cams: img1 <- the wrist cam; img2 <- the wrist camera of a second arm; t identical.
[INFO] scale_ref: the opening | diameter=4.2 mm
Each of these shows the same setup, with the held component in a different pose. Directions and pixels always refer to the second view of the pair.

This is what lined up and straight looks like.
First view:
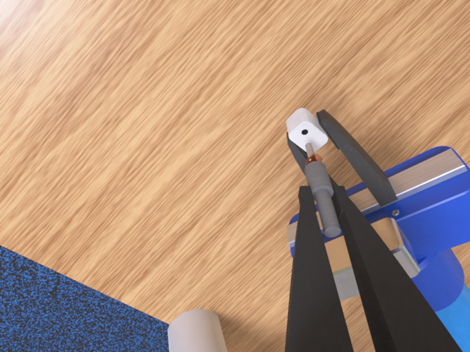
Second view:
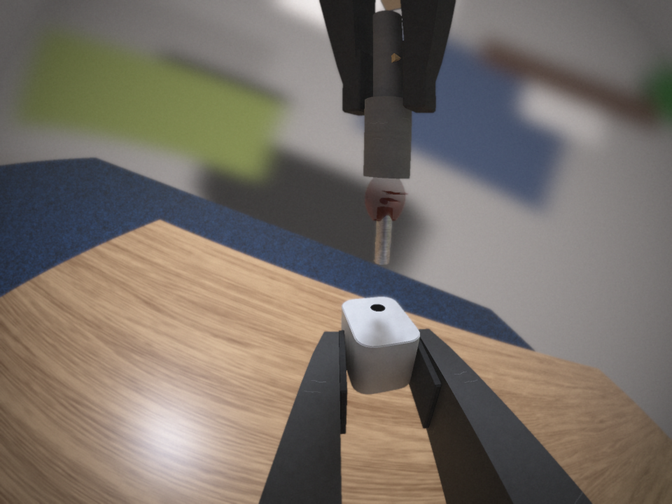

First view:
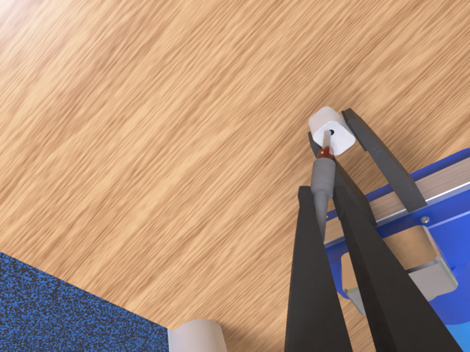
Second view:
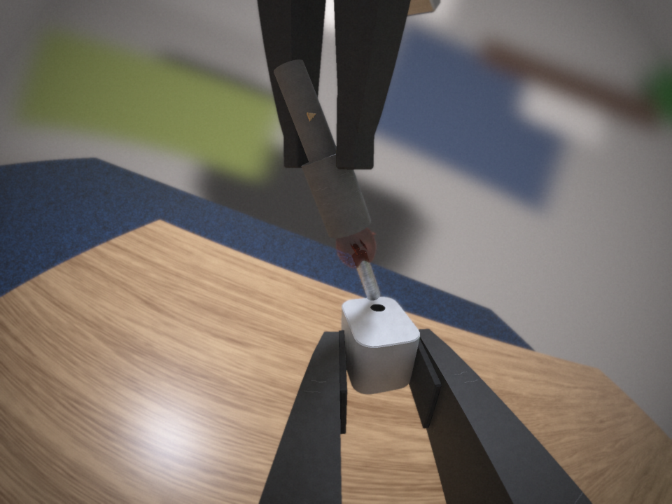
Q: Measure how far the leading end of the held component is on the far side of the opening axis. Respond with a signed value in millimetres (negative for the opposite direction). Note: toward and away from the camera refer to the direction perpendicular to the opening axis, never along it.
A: 2.5

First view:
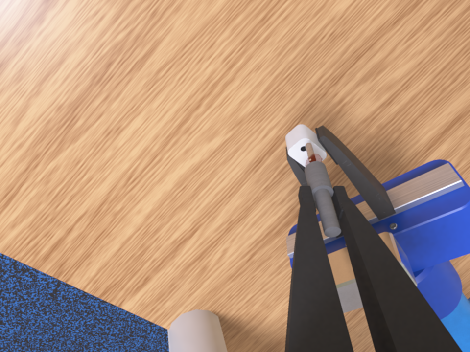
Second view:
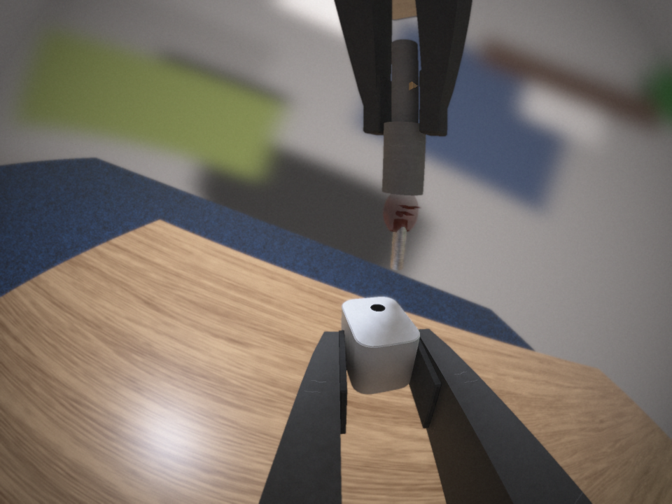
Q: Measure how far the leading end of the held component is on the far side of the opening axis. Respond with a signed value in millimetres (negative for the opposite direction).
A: 8.2

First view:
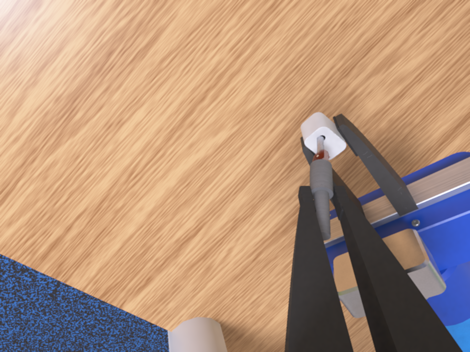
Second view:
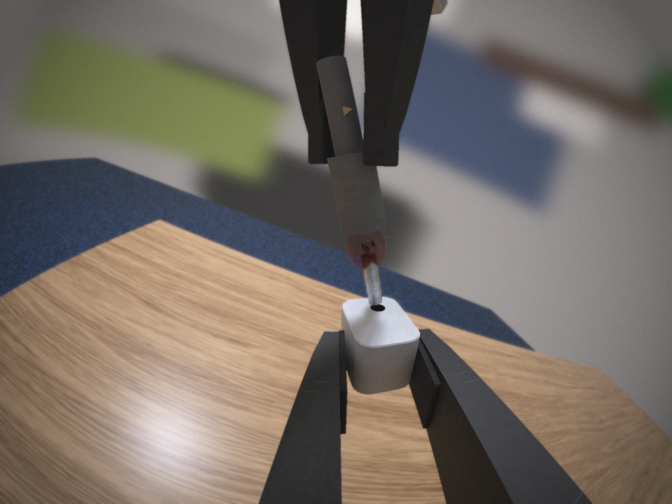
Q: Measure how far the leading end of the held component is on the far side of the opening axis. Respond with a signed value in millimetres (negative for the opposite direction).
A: 1.1

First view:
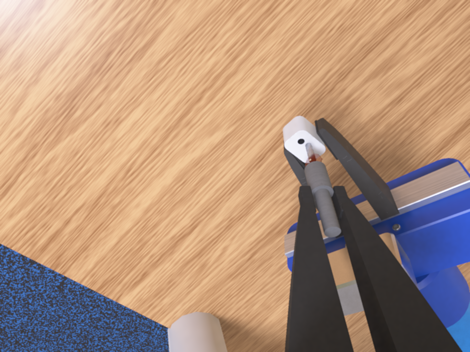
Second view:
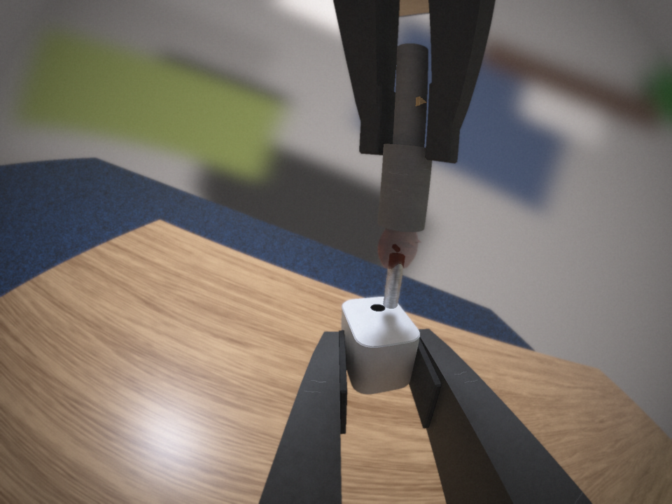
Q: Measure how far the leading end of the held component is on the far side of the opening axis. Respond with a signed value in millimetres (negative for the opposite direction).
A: -2.5
